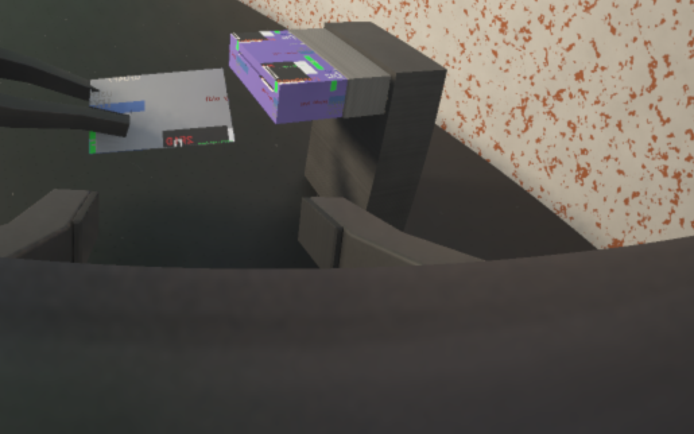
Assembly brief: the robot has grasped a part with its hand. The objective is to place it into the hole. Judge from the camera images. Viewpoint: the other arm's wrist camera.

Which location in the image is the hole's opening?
(254,69)
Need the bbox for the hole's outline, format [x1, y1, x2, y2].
[239, 51, 272, 91]
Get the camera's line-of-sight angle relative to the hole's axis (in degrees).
70 degrees
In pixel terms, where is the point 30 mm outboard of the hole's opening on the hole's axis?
(201,73)
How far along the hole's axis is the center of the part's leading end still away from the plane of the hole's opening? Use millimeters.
5.5 mm
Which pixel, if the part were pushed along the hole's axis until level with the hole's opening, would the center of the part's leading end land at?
(237,102)
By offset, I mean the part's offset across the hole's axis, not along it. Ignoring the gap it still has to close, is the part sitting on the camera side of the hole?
No
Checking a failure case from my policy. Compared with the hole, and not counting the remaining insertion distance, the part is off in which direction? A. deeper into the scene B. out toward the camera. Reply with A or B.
A
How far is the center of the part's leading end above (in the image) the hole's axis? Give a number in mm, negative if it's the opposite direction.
-18.2
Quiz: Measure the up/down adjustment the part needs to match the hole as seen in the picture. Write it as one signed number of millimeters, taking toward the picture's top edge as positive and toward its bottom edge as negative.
+18.2 mm
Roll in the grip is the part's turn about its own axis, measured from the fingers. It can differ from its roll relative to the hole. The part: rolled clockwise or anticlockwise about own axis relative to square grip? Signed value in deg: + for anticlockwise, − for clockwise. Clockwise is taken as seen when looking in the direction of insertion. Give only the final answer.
-29
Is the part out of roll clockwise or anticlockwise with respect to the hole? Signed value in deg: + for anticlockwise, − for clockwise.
-30
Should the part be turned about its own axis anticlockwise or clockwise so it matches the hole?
anticlockwise
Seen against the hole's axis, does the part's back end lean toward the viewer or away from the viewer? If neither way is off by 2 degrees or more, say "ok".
away
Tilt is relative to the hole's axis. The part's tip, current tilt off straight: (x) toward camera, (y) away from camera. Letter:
x
